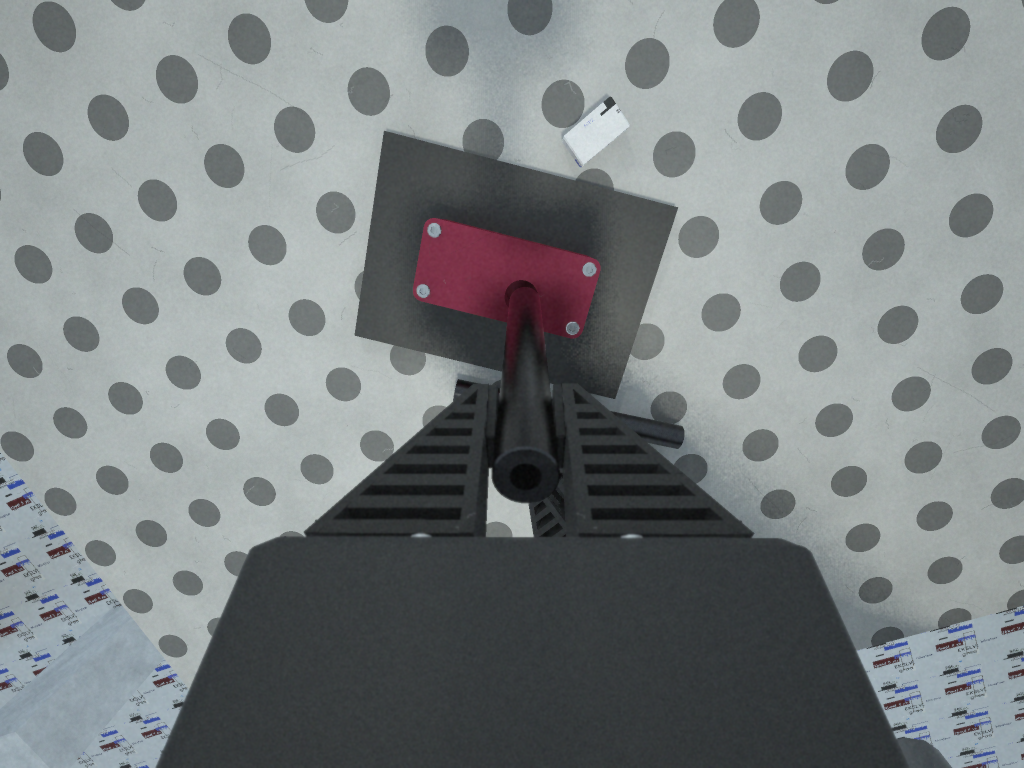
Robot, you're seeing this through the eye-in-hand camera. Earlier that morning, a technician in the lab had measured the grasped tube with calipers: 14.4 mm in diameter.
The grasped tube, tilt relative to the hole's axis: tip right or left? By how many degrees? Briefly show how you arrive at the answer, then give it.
Tip at (524, 302)
50 mm back along its center line: (524, 337)
If it were straight, that would be at (523, 321)
The difference has a component of 1.9 px right
At about 2.7 px/mm, that's 1.9 / 2.7 = 0.7 mm
Its tail end leans asin(0.7 / 50) = 1° that way, so its tip points left
=> left, 1 deg

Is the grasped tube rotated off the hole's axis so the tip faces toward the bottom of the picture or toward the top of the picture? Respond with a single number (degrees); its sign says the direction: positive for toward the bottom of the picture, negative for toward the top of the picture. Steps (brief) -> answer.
Tip at (524, 302)
50 mm back along its center line: (524, 337)
If it were straight, that would be at (523, 321)
The difference has a component of 16.2 px toward the bottom of the picture
At about 2.66 px/mm, that's 16.2 / 2.66 = 6.1 mm
Its tail end leans asin(6.1 / 50) = 7° that way, so its tip points toward the top of the picture
=> -7

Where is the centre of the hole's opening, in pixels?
(521, 297)

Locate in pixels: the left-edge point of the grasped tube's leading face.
(509, 302)

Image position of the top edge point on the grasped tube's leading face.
(524, 286)

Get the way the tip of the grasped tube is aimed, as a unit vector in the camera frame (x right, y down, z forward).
[0.02, -0.42, 0.91]

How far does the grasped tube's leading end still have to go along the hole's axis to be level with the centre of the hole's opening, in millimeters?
Unclear from nearly end-on: about 0 to 20 mm. A look from the side would settle it.

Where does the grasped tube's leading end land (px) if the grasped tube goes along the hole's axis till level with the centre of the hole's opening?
(525, 297)
